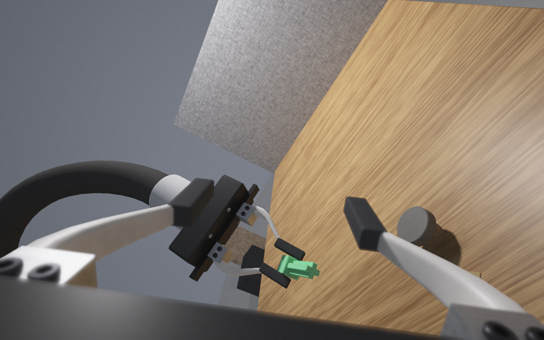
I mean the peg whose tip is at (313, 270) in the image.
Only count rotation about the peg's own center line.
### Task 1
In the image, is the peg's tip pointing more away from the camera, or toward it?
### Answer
toward
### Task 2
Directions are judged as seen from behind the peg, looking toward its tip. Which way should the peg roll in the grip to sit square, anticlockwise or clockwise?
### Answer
anticlockwise
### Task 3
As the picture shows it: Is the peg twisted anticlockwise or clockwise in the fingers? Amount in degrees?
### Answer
anticlockwise, 9°
